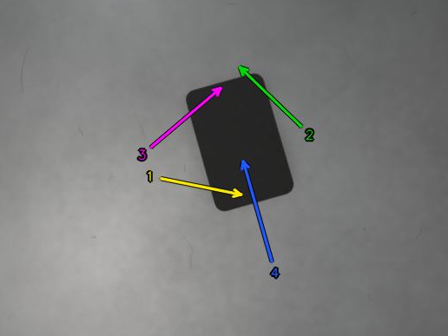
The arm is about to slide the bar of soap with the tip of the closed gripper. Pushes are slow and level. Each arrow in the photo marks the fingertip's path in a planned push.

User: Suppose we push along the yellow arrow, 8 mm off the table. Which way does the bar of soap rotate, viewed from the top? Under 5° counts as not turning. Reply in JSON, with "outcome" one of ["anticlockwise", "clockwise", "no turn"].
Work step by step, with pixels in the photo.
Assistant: The push goes from (161, 178) to (240, 194).
In the photo, it goes mostly right.
The center of mass is at (238, 143).
The push's line passes below the center of mass.
Pushing right, below the center of mass, turns it counterclockwise.
Answer: {"outcome": "anticlockwise"}
